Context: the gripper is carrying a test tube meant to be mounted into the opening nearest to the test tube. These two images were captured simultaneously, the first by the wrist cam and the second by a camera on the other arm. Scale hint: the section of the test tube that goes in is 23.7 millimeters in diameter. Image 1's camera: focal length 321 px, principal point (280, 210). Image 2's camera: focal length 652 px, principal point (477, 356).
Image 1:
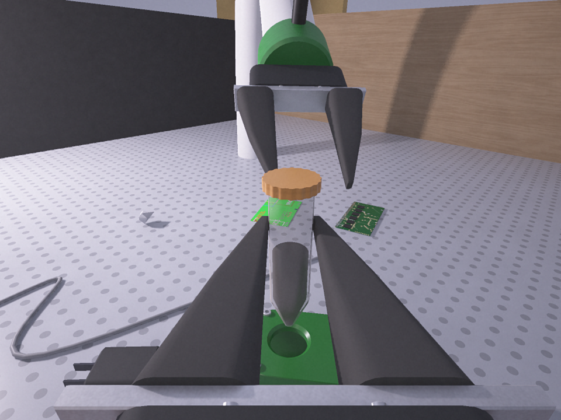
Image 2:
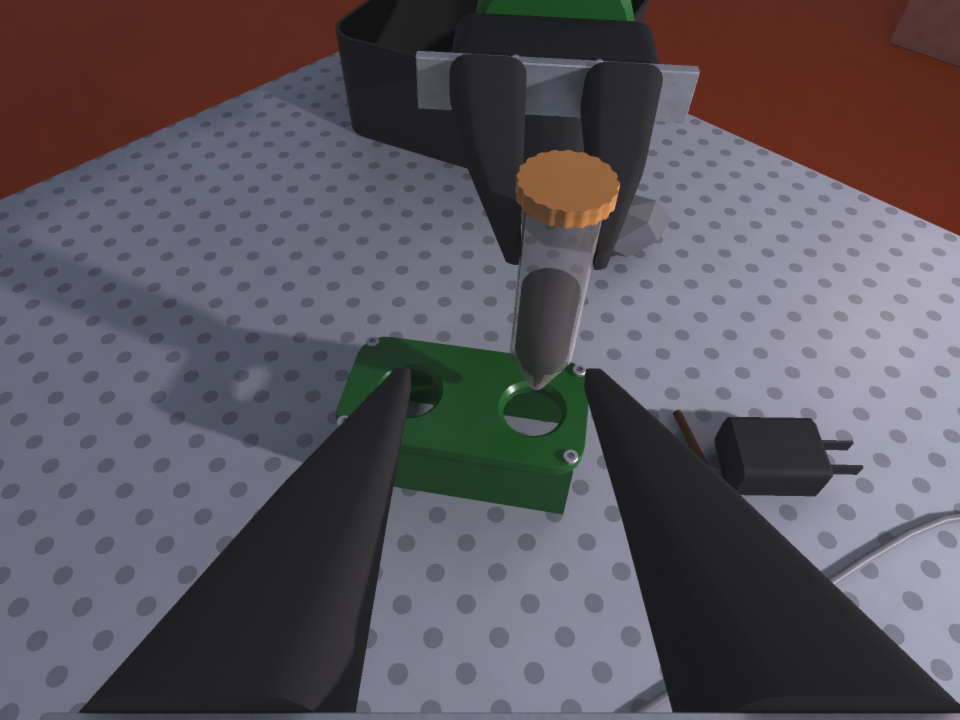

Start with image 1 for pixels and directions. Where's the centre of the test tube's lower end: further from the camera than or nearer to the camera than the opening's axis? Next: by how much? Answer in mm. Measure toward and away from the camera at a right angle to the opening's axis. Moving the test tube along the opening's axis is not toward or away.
1.2 mm nearer
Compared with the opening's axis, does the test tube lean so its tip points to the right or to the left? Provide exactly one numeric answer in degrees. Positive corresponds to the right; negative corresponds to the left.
1
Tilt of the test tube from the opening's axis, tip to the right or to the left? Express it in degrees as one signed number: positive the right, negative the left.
1
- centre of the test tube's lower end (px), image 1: (289, 323)
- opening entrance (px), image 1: (288, 339)
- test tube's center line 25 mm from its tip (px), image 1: (289, 292)
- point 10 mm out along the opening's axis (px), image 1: (289, 328)
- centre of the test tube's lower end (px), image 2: (536, 384)
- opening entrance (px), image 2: (532, 408)
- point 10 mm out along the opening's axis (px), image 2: (534, 394)
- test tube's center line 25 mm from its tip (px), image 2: (542, 344)
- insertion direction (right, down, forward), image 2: [0.00, 0.62, 0.78]
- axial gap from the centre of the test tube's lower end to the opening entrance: 15.5 mm
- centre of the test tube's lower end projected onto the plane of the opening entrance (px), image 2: (533, 405)
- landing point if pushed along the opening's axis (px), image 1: (288, 340)
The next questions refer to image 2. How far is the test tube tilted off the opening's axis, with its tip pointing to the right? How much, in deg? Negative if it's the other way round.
-1
